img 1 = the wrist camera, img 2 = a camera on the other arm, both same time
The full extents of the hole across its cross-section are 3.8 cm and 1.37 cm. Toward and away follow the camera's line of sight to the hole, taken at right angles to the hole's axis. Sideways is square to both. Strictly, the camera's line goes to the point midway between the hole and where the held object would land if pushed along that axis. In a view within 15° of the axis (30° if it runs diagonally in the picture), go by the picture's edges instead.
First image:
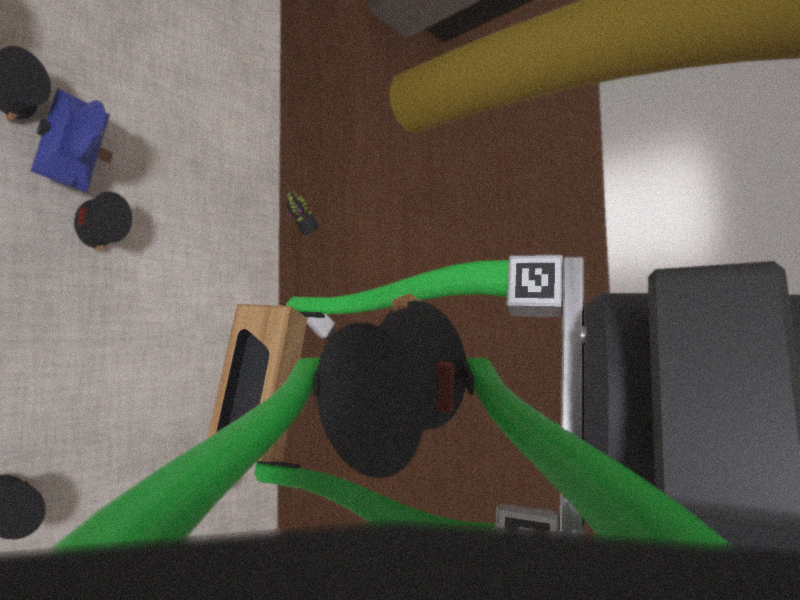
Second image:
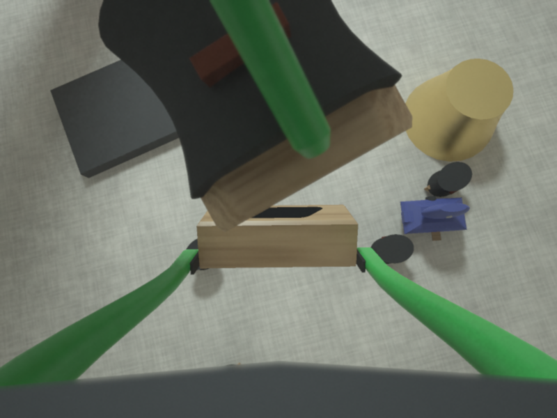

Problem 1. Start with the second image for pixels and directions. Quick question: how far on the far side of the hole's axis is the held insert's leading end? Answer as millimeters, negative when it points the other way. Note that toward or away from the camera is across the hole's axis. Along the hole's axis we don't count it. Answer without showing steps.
-65.5
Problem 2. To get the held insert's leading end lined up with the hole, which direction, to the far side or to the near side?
far side
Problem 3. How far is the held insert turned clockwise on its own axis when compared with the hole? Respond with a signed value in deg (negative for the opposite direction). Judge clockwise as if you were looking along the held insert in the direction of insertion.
3
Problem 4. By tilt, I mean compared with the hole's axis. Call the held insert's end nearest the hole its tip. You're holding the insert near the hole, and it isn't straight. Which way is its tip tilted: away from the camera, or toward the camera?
toward
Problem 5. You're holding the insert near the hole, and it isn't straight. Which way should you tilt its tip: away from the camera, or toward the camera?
away
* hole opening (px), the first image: x=245, y=384
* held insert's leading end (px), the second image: x=315, y=181
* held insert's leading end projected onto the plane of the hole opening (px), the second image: x=312, y=324
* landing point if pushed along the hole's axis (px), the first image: x=440, y=375
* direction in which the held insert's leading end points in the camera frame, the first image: [0.46, -0.17, 0.87]
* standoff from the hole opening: 23.9 mm
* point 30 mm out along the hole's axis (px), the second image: x=268, y=124
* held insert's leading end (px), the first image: x=428, y=359
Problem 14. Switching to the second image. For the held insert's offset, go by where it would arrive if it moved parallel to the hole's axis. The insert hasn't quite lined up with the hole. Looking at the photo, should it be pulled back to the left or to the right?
It should be pulled back to the left.
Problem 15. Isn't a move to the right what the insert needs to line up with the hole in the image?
No
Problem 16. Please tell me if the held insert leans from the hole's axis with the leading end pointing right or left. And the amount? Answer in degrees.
right, 29°
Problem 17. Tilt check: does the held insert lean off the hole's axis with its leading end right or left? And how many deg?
right, 29°
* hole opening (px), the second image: x=270, y=212
